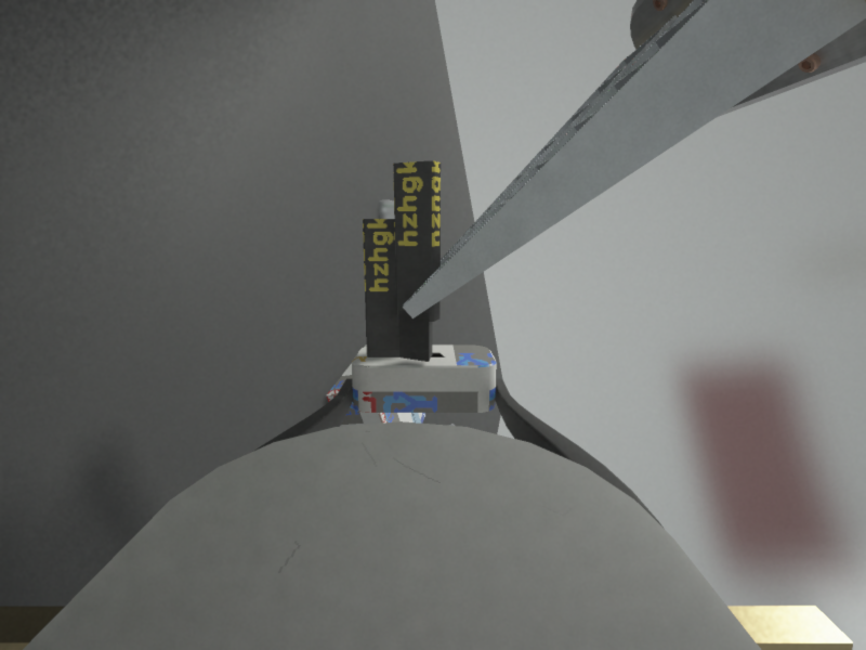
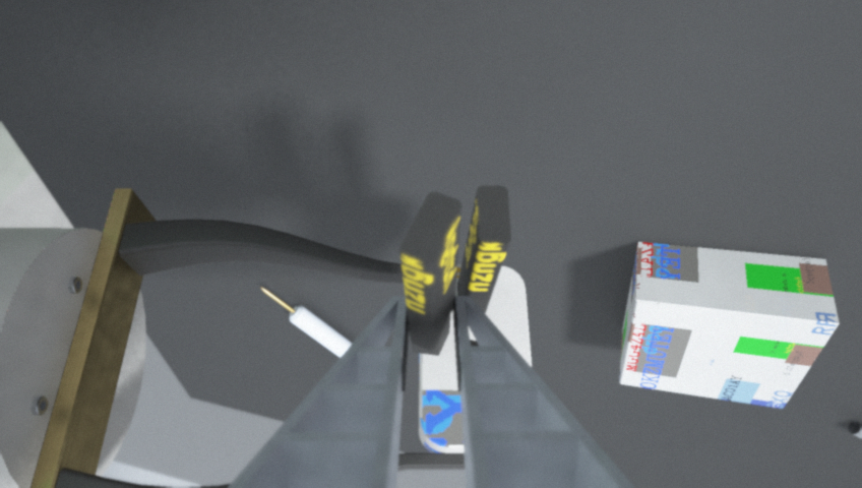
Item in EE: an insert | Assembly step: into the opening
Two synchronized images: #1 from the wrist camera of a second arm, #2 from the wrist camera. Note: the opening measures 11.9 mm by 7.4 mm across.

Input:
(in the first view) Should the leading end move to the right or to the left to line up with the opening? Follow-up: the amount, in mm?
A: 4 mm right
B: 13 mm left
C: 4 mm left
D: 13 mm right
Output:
A

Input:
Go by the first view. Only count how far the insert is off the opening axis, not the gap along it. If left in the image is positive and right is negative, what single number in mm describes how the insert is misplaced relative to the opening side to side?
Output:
+4 mm

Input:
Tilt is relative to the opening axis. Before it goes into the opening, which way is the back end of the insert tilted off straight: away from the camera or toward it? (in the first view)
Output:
The back end is tilted 2.9° toward the camera.

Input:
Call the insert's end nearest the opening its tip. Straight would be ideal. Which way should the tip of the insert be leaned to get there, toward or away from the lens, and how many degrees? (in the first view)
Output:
Toward the lens, 2.9°

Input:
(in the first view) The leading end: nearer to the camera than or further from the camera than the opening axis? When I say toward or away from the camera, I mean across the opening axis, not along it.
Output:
Nearer

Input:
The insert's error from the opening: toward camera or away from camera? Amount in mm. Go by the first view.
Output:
Toward camera, 11 mm.

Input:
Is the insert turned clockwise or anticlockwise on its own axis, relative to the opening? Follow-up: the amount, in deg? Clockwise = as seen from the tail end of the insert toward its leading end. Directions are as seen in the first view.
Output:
24.3° clockwise
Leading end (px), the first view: (418, 357)
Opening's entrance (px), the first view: (430, 355)
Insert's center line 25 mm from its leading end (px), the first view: (418, 288)
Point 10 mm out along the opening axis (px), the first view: (430, 329)
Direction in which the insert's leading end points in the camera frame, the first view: [0.00, 0.97, 0.24]
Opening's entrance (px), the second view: (472, 356)
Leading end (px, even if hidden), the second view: (432, 339)
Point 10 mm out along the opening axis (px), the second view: (476, 345)
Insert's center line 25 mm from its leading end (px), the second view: (432, 306)
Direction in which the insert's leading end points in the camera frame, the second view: [0.00, 0.46, 0.89]
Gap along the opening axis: 2 mm
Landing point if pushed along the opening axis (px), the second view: (432, 342)
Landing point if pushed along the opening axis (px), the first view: (418, 363)
